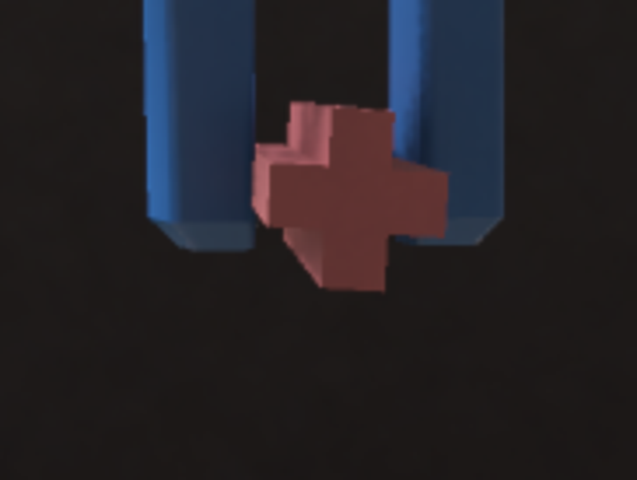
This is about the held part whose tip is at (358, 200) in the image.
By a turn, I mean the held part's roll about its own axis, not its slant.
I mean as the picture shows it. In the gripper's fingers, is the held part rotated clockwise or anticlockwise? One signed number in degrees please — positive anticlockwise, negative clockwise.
-4
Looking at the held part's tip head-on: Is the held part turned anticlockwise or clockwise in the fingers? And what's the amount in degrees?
Clockwise, 4°
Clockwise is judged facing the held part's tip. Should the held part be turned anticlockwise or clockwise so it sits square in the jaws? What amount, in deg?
Anticlockwise, 4°
